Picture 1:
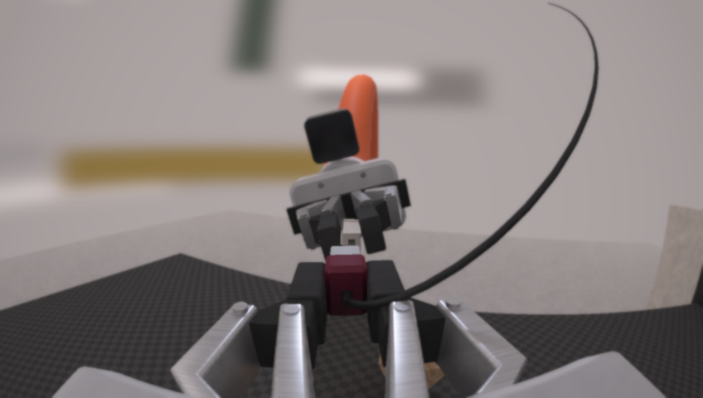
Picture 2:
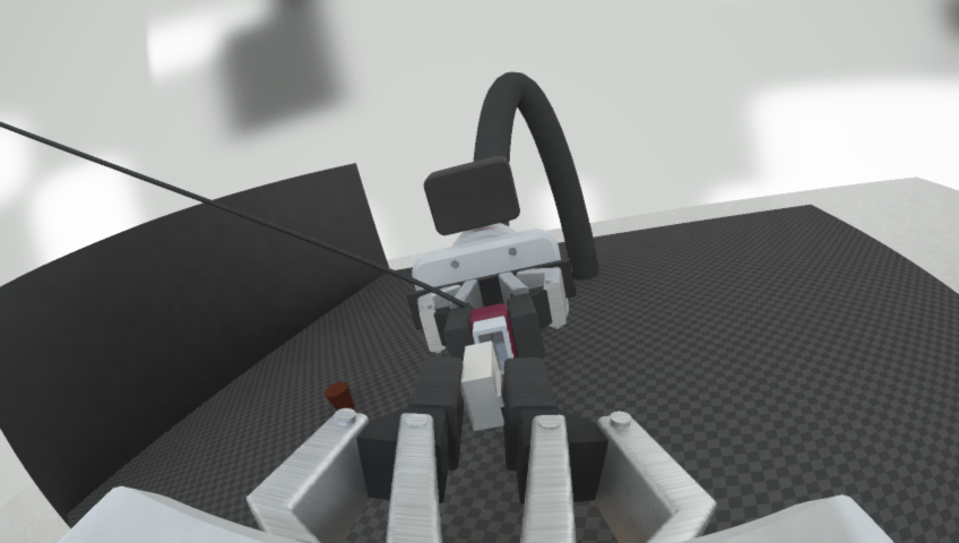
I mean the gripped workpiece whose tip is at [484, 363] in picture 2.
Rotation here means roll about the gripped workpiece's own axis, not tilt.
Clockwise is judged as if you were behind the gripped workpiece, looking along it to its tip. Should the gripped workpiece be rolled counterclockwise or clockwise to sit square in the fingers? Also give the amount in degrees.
14° clockwise

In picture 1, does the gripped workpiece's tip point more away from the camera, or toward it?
Toward
